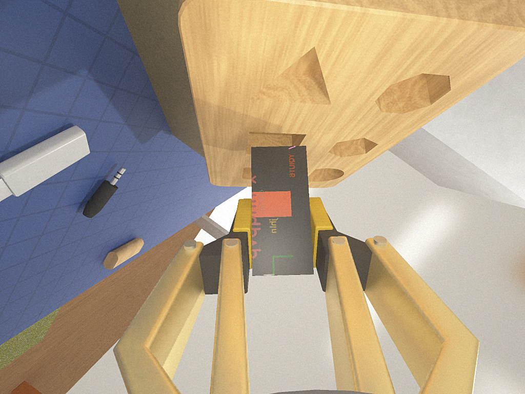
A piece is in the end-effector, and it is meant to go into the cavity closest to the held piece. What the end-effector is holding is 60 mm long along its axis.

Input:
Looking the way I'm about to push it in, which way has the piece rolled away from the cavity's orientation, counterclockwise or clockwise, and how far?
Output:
Counterclockwise, 8.8°.

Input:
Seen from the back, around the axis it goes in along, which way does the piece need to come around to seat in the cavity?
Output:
Clockwise

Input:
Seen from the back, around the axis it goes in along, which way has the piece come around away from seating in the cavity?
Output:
Counterclockwise

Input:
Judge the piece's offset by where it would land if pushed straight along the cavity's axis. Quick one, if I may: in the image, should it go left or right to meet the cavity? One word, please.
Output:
left
